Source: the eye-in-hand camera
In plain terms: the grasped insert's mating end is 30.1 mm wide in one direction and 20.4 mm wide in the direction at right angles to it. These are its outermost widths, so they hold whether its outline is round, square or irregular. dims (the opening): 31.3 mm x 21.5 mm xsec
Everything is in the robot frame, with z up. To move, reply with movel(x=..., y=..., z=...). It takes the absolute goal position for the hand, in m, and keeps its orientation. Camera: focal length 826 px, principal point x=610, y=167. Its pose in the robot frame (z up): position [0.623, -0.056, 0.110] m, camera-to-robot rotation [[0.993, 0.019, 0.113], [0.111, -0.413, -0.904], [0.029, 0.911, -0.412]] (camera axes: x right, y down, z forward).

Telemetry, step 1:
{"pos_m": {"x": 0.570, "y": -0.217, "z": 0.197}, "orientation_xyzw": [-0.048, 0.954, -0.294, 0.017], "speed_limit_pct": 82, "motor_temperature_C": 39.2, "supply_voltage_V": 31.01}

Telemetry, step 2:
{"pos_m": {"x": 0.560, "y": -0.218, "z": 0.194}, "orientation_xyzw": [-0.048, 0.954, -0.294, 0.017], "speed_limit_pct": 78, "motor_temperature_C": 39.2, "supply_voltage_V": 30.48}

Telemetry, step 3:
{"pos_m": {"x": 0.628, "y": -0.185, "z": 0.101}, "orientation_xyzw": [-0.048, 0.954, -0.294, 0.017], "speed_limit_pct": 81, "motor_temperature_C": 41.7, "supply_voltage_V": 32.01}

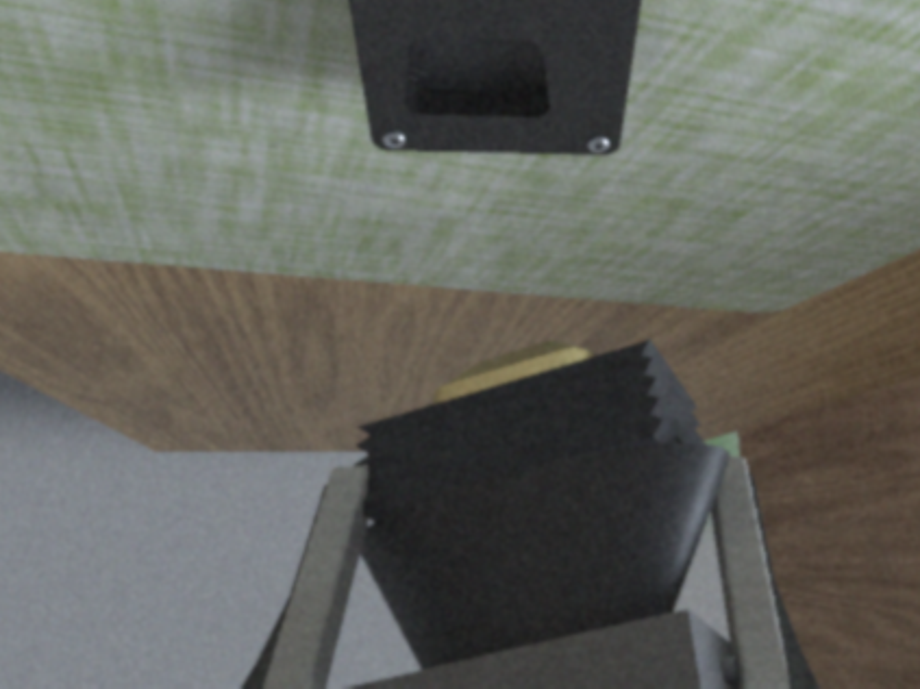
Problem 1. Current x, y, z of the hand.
{"x": 0.628, "y": -0.185, "z": 0.101}
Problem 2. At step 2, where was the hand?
{"x": 0.560, "y": -0.218, "z": 0.194}
